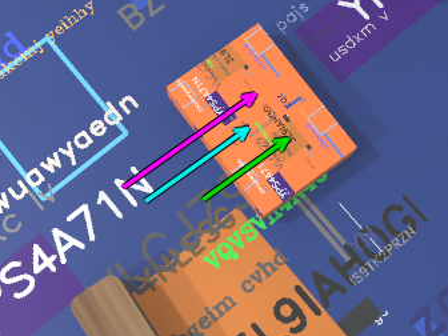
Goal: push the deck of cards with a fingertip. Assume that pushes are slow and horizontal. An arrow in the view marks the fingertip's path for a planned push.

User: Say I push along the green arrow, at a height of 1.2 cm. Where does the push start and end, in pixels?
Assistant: From [204, 198] to [286, 139]

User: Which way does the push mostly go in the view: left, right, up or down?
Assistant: right

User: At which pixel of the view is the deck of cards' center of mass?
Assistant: [259, 121]

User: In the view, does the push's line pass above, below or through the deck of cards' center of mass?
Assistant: Below it

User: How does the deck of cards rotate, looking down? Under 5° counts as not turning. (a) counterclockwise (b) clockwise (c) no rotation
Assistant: a
